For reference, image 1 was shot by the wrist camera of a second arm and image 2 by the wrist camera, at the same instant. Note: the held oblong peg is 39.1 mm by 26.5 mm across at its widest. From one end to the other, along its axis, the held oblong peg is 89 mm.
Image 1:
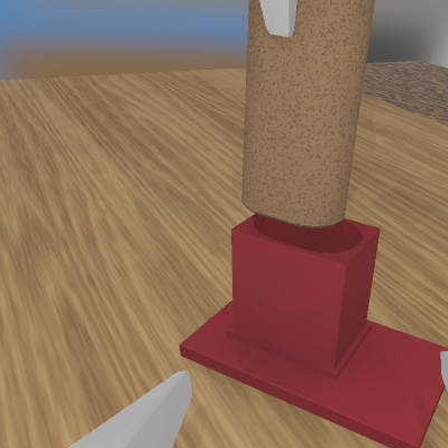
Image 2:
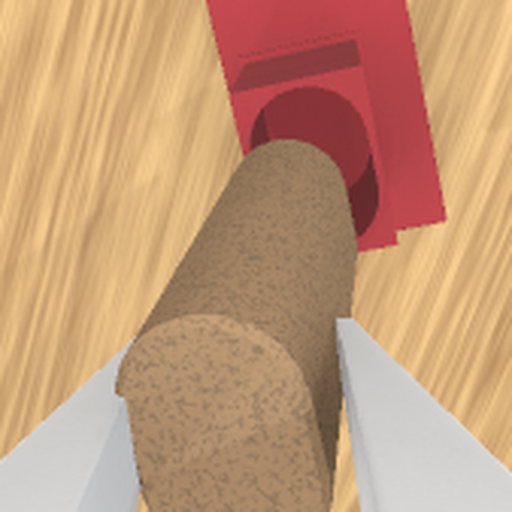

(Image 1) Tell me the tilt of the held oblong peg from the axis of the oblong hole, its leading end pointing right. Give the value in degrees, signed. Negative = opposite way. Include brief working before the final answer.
Leading end at (292, 209)
50 mm back along its center line: (305, 63)
If it were straight, that would be at (299, 64)
The difference has a component of 5.6 px right
At about 3.16 px/mm, that's 5.6 / 3.16 = 1.8 mm
Its rear end leans asin(1.8 / 50) = 2° that way, so its leading end points left
So: -2
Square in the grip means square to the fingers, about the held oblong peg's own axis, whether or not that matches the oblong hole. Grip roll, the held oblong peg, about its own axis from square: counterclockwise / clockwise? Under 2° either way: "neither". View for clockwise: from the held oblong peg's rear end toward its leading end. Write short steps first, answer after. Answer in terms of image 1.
Across its leading end, its midline runs from (250, 197) to (337, 222)
Square in the fingers, that would run from (254, 196) to (333, 224)
So it's rolled about 8° counterclockwise
So: counterclockwise
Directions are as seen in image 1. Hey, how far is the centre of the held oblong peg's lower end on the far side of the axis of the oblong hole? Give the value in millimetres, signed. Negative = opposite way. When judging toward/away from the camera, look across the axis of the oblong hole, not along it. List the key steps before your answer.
Image 1: leading end at (292, 209), oblong hole at (307, 228)
Image 2: leading end at (294, 219), oblong hole at (314, 170)
Let g be the gap along the axis, d the offset away from image 1's camera, and s the offset to the right in image 1
s ≈ -5.7 mm
In image 1 it looks 6.4 mm out along the axis: 0.89 g + 0.45 d + 0.01 s = 6.4
In image 2 it looks -4.1 mm across the axis (right is positive): -0.75 d - 0.66 s = -4.1
Solving: g = 2.0 mm, d = 10.5 mm
So: 10.5
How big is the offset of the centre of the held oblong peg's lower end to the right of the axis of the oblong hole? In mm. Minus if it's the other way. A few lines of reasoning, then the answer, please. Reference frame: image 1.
Leading end at (292, 209), oblong hole at (307, 228)
Gap along the axis ≈ 1.9 mm
Pushed straight in, it lands at (292, 214)
Its miss has a component of 16.0 px left
Scale that way ≈ 2.79 px/mm
Offset = 16.0 / 2.79 = 5.7 mm
So: -5.7
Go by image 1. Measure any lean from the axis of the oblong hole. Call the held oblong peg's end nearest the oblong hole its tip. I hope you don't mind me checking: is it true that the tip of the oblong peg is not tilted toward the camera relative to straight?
No
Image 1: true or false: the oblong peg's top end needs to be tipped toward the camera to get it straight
true
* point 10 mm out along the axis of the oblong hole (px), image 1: (309, 202)
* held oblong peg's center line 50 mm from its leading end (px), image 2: (263, 317)
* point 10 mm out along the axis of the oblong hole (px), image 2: (314, 183)
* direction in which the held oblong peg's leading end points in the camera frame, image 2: [0.16, -0.29, 0.94]
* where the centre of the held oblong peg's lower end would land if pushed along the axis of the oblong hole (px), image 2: (294, 216)
